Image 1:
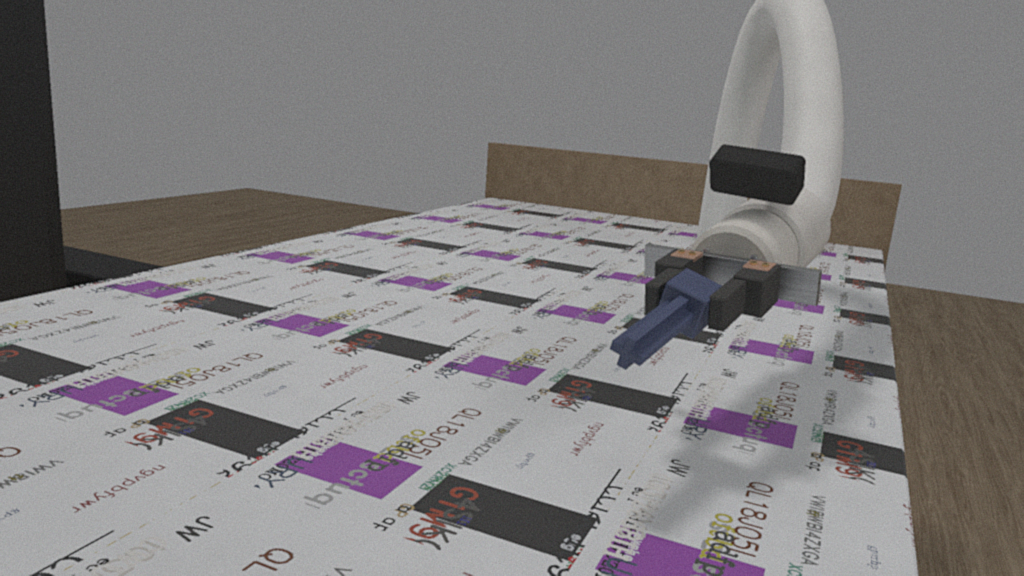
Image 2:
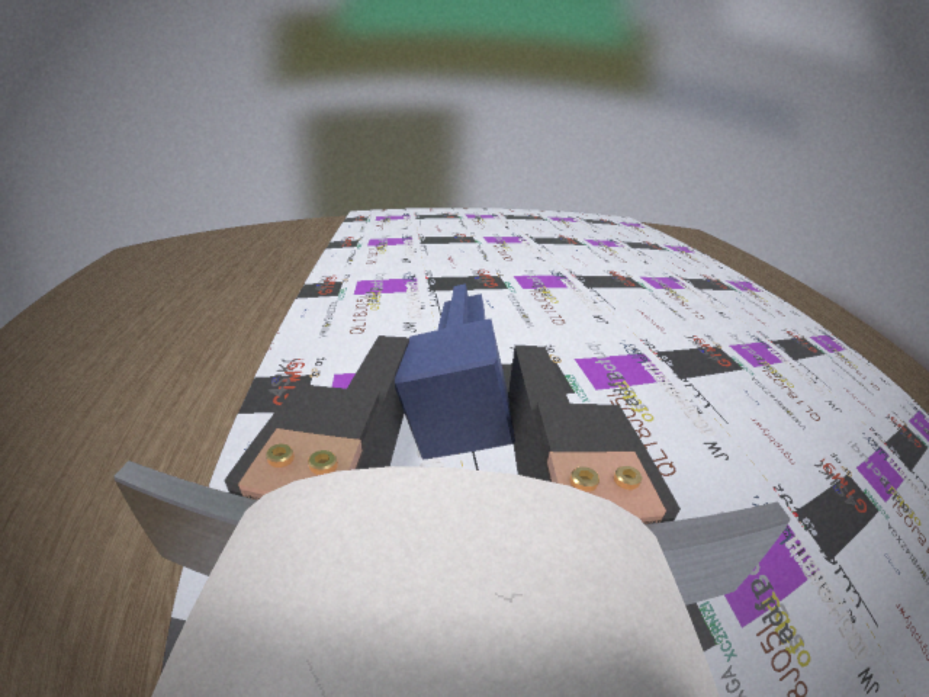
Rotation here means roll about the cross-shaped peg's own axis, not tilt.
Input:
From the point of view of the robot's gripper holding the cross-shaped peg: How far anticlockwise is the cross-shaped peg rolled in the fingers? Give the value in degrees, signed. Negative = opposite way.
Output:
17.1

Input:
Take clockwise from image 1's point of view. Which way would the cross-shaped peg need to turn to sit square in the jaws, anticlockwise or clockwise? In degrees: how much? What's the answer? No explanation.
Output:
anticlockwise, 17.1°
